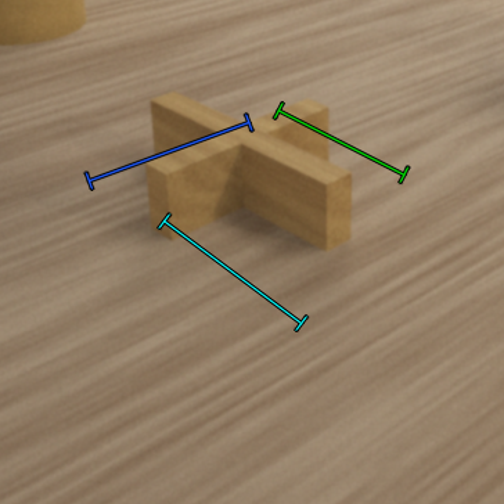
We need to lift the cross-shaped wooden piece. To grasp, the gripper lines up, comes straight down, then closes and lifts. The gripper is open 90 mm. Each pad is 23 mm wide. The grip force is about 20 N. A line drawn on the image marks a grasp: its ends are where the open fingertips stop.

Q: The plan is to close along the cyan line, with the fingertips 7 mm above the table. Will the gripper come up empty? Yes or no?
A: Yes
